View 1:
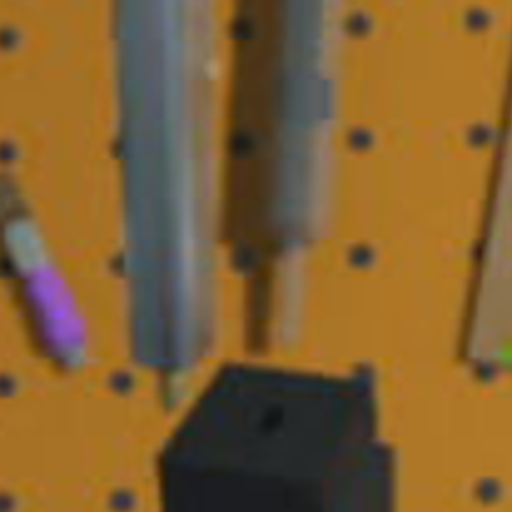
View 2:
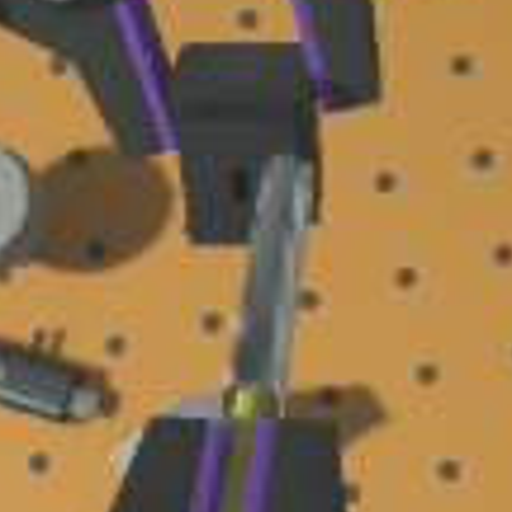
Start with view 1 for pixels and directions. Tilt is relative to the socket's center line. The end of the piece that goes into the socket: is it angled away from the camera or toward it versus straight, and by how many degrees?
Toward the camera, 4°
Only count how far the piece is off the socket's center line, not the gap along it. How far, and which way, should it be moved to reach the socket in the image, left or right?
8.5 mm right
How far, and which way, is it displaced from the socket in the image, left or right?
8.5 mm left
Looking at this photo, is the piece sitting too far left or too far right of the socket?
It's sitting too far left.
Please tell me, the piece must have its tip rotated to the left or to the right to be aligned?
To the right.
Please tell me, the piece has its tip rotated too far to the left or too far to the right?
Too far to the left.
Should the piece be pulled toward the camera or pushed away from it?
pushed
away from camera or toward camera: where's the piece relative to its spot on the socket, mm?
toward camera, 1.7 mm
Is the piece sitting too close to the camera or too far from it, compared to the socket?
Too close
